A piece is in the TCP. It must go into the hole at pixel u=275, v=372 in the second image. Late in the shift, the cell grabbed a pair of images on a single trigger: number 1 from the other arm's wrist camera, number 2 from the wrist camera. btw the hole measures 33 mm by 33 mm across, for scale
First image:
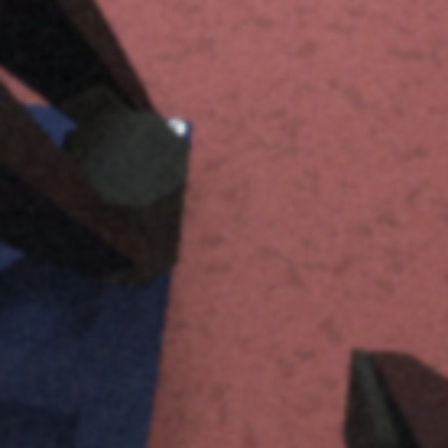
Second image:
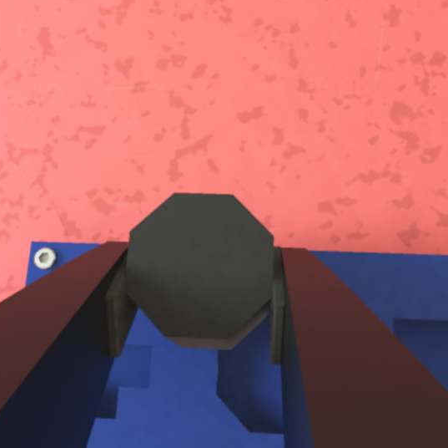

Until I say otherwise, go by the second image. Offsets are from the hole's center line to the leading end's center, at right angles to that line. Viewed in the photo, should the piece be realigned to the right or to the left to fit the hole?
Right
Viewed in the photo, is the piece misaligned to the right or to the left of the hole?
Left
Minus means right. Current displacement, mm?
18.2 mm
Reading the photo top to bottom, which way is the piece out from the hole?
Toward the top
